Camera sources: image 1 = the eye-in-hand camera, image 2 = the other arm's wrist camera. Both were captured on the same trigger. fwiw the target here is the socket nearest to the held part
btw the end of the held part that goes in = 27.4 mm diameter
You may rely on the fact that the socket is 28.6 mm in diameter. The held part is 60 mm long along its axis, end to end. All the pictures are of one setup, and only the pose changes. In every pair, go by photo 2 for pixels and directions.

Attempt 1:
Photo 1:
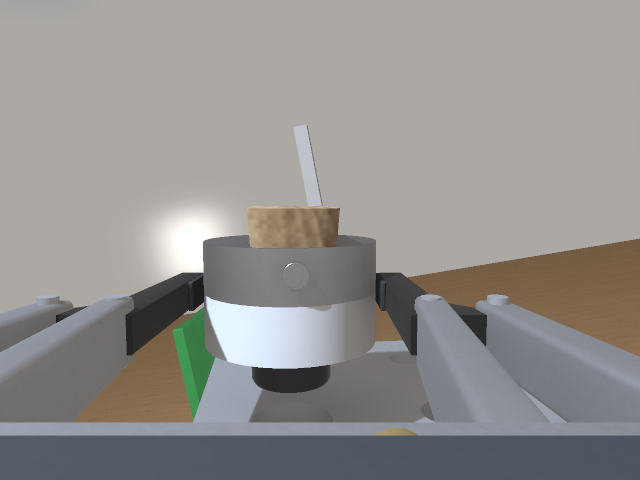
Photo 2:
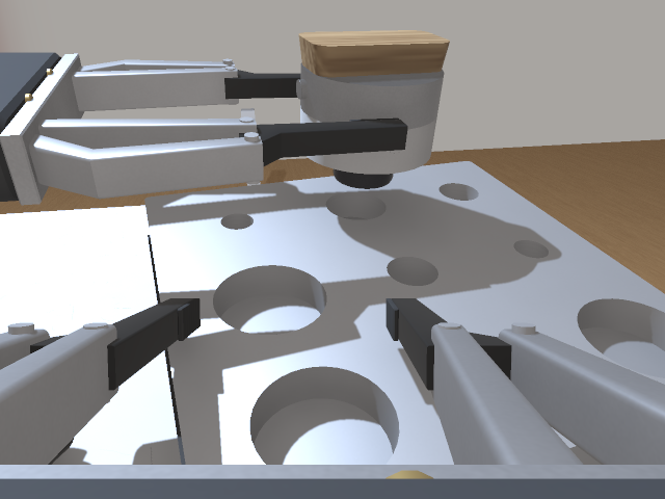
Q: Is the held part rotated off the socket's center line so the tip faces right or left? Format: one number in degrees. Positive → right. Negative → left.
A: 0
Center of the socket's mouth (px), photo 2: (356, 205)
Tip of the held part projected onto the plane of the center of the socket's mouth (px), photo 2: (360, 204)

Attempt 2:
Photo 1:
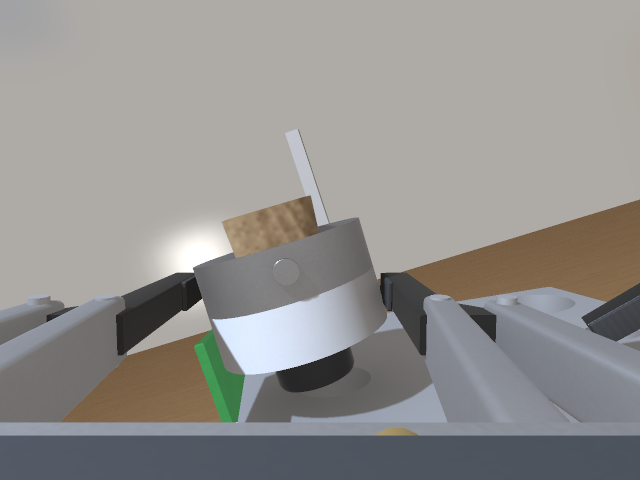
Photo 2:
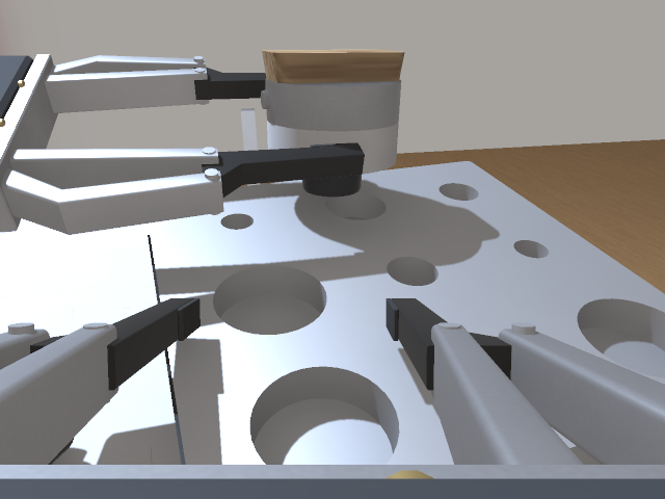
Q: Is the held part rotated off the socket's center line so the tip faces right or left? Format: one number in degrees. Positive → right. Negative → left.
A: 2
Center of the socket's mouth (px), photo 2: (356, 205)
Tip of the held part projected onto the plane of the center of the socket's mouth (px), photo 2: (331, 202)

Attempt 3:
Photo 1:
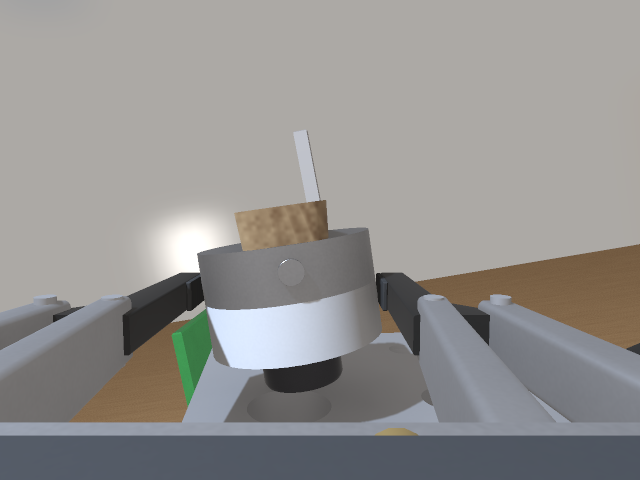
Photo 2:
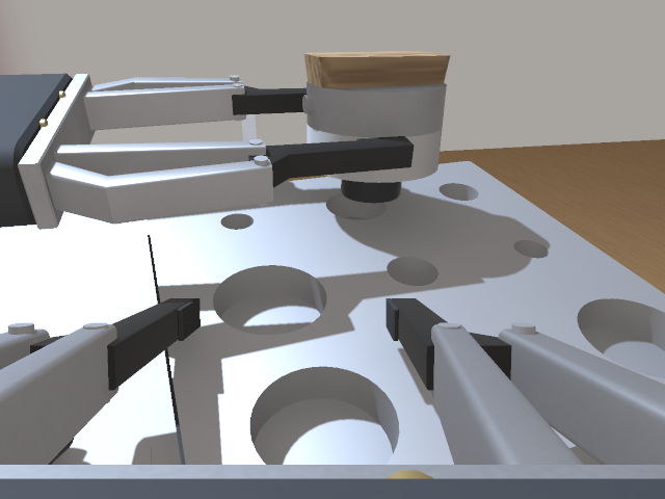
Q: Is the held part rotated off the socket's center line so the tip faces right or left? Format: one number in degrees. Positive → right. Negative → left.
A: 3
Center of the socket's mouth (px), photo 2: (356, 205)
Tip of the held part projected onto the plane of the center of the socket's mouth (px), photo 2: (369, 209)

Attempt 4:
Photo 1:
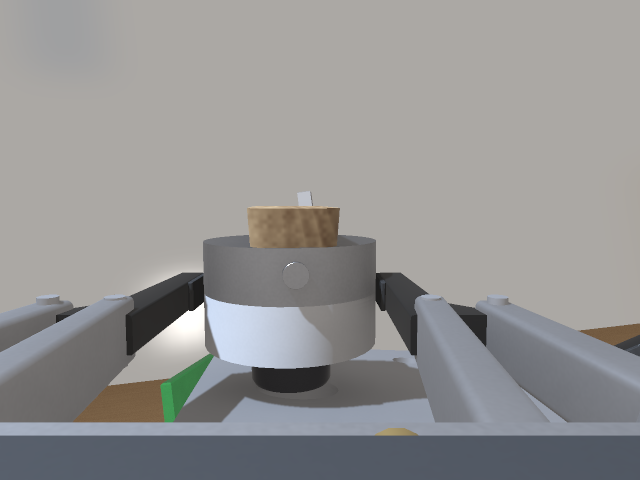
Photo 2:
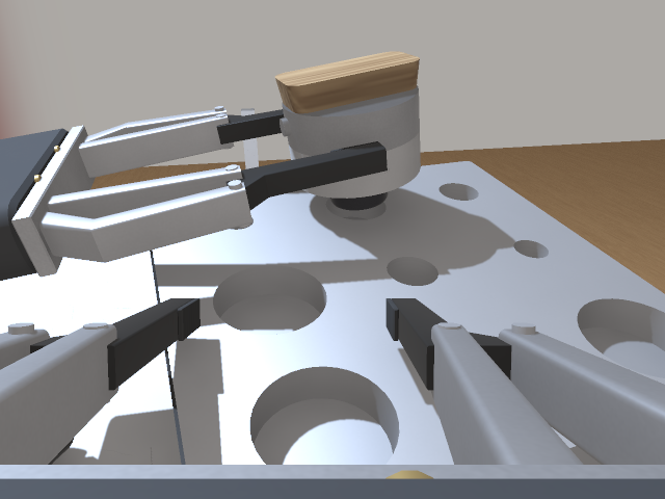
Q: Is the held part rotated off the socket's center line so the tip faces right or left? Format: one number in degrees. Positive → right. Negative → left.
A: 9
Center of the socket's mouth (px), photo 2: (356, 205)
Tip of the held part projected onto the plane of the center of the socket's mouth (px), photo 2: (358, 202)
